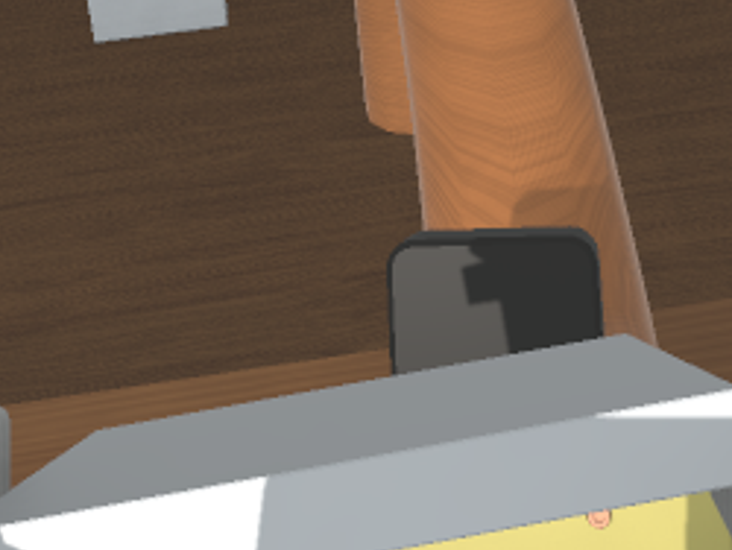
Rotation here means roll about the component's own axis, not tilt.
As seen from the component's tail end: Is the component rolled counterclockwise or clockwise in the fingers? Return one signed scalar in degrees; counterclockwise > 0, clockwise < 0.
10
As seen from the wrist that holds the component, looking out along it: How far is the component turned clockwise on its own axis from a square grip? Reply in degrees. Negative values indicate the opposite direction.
-10
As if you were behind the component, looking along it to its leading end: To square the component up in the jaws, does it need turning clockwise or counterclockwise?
clockwise
